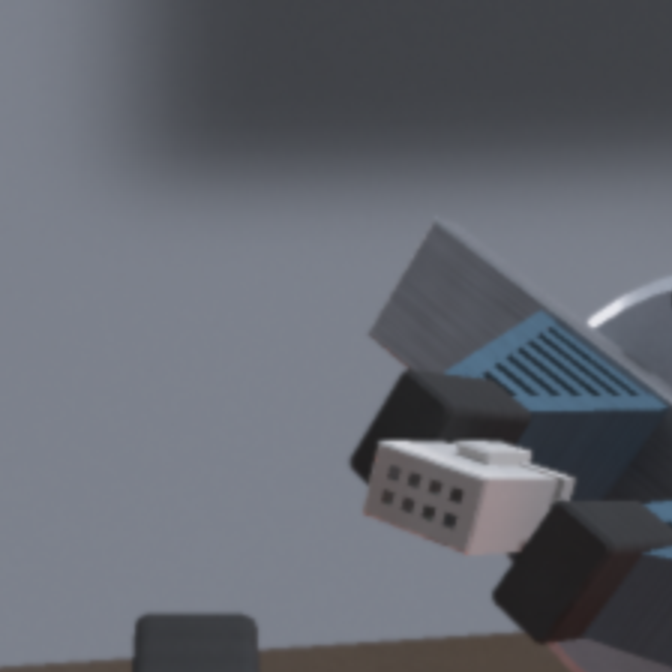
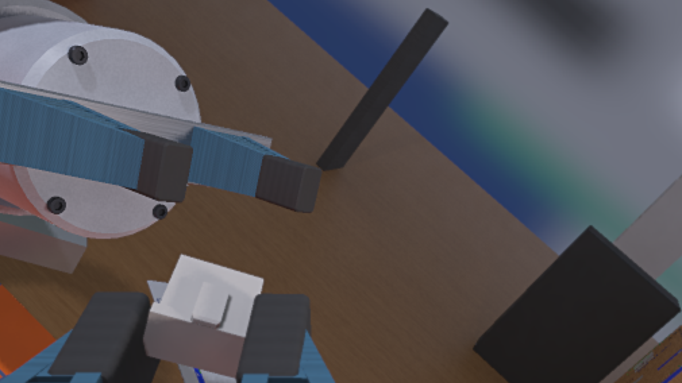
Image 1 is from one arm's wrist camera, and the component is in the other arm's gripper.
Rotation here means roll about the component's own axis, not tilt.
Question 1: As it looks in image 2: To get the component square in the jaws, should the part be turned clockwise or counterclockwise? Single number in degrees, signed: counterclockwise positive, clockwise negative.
20
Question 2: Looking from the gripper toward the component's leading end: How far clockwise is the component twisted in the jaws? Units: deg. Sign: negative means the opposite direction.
20
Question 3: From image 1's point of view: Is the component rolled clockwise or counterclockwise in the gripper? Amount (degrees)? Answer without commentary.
Counterclockwise, 20°
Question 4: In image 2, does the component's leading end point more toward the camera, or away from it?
Away
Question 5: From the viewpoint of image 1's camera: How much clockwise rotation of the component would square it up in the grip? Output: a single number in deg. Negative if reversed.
20
